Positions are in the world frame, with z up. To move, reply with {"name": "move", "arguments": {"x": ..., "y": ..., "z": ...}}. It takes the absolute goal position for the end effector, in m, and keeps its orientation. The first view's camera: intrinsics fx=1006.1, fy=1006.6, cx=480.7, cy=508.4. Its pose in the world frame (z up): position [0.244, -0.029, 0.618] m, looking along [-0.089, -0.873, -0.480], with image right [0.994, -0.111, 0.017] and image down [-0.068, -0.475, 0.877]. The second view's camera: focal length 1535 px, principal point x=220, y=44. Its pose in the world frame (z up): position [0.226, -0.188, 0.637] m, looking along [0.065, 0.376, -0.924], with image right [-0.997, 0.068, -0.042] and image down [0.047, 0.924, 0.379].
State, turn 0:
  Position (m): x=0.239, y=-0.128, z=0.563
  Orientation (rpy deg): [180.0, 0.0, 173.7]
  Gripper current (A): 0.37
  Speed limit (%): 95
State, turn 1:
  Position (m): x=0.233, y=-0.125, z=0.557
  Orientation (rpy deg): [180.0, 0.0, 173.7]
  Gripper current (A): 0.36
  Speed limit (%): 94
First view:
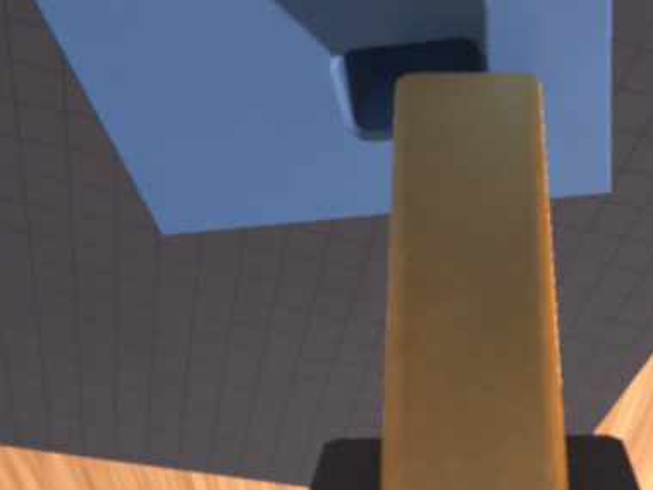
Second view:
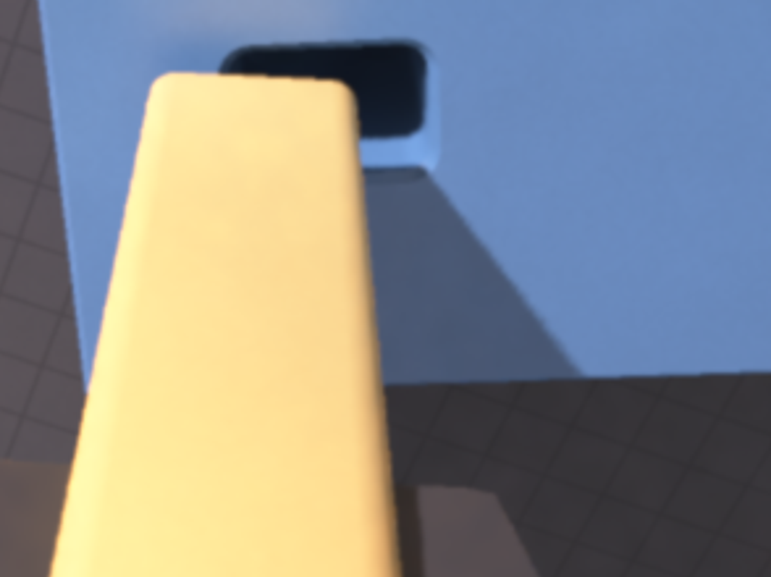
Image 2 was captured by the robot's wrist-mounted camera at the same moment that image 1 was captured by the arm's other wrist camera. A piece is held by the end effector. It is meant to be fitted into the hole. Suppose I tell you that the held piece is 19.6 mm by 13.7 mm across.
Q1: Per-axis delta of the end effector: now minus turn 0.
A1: x=-0.006, y=0.003, z=-0.006
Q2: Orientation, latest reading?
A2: [180.0, 0.0, 173.7]
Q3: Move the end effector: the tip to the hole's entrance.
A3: {"name": "move", "arguments": {"x": 0.225, "y": -0.125, "z": 0.552}}
